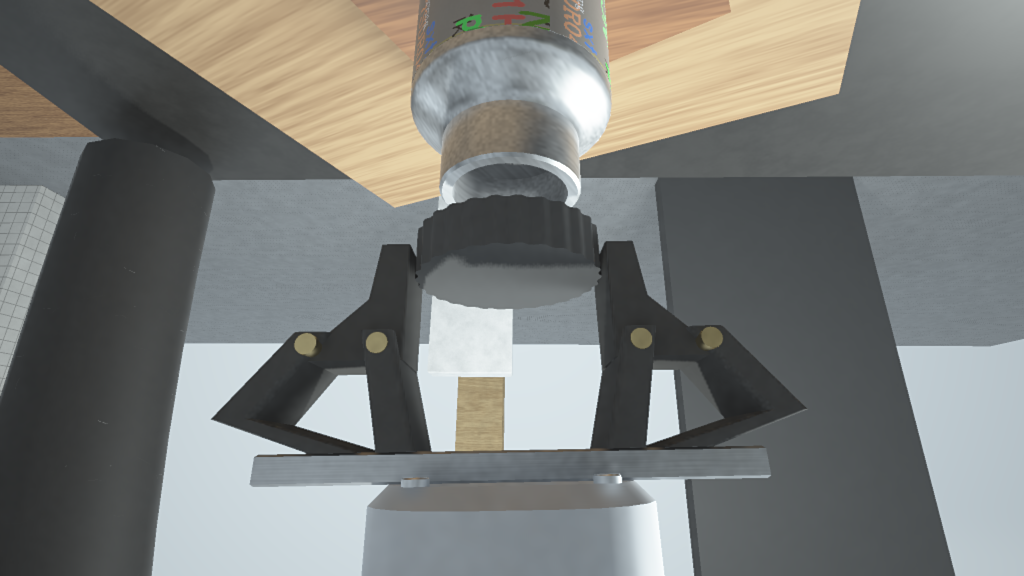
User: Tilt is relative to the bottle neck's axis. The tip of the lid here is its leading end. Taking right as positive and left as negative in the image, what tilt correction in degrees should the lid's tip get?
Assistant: 2°
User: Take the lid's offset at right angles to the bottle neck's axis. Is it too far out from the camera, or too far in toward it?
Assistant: Too far in toward the camera, 7.1 mm.
